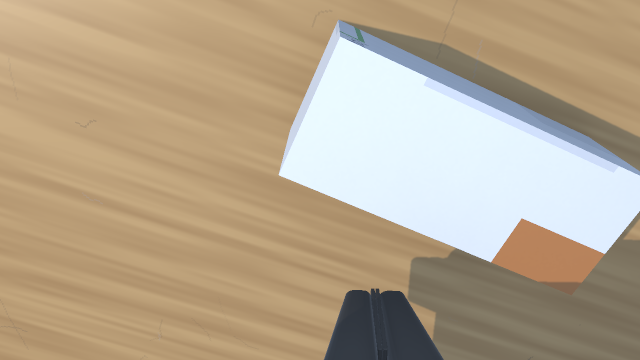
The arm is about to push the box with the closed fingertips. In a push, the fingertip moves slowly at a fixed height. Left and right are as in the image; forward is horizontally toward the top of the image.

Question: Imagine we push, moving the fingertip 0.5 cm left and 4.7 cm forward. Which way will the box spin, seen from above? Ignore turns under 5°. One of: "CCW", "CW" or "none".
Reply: CW

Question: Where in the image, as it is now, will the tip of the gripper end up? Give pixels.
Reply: (359, 108)
